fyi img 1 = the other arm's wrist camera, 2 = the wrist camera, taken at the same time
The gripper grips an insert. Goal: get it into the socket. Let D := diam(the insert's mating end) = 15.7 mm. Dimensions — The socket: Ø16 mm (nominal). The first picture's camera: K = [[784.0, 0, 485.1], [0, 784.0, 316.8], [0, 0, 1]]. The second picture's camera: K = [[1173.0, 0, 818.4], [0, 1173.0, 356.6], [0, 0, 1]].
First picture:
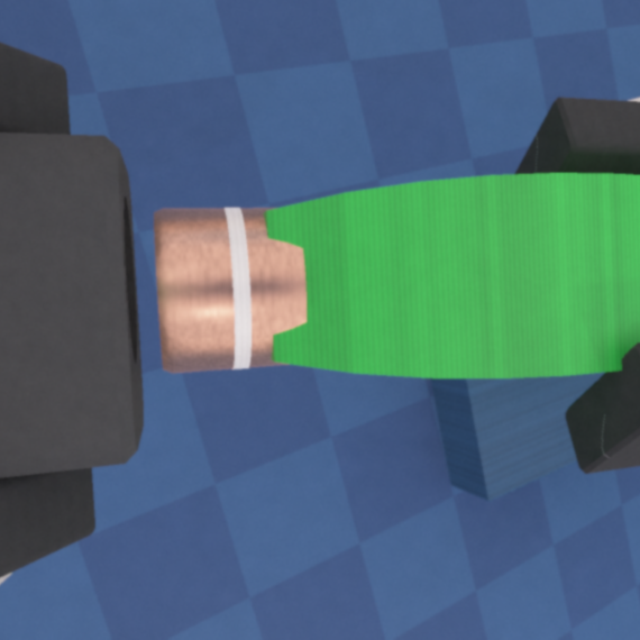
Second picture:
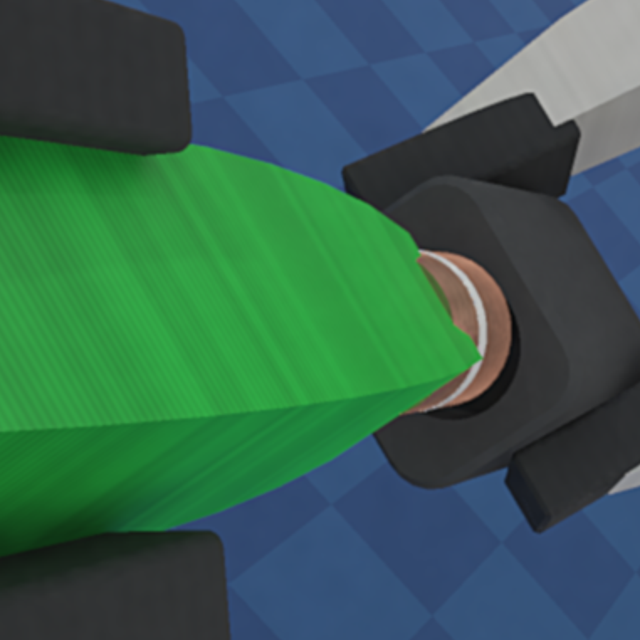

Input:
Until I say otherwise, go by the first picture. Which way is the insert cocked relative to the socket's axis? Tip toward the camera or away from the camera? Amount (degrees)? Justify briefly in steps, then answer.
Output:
If it were straight, the insert would be seen about 89° from end-on
It's seen about 89° from end-on
Its tail end leans 89 - 89 = 0°
Answer: 0°
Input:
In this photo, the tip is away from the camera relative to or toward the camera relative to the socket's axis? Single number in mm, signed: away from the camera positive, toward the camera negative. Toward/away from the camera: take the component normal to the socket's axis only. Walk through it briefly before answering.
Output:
The first picture: tip at (158, 291), socket at (130, 280)
The second picture: tip at (442, 329), socket at (449, 344)
Let g be the gap along the axis, d the offset away from the first picture's camera, and s the offset downward in the first picture
s ≈ 1.1 mm
In the first picture it looks 2.3 mm out along the axis: 1.0 g + 0.04 d = 2.3
In the second picture it looks 0.5 mm out along the axis: 0.47 g + 0.78 d + 0.42 s = 0.5
Solving: g = 2.4 mm, d = -1.4 mm
Answer: -1.4
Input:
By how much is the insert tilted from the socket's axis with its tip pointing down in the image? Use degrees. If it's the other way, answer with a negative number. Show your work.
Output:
Tip at (158, 291)
50 mm back along its center line: (615, 273)
If it were straight, that would be at (615, 273)
The difference has a component of 0.0 px down in the image
At about 8.46 px/mm, that's 0.0 / 8.46 = 0.0 mm
Its tail end leans asin(0.0 / 50) = 0° that way
Answer: 0
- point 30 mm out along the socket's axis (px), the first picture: (431, 270)
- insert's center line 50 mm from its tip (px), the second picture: (37, 351)
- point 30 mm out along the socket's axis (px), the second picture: (266, 359)
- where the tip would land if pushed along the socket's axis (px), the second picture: (454, 328)
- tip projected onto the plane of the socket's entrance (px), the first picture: (130, 292)
